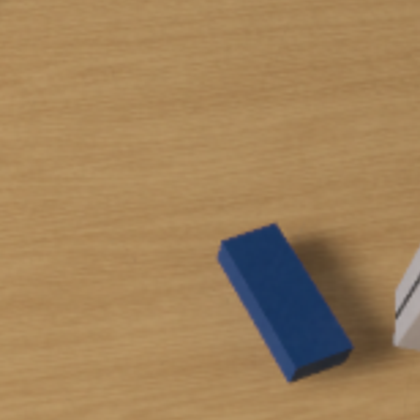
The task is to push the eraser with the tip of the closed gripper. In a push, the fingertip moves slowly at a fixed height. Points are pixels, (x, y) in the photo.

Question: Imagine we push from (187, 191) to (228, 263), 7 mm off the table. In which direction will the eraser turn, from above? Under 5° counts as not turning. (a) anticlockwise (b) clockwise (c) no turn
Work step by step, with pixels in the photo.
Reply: In the photo, it goes mostly down.
The center of mass is at (282, 300).
The push's line passes left of the center of mass.
Pushing down, left of the center of mass, turns it counterclockwise.
Answer: a
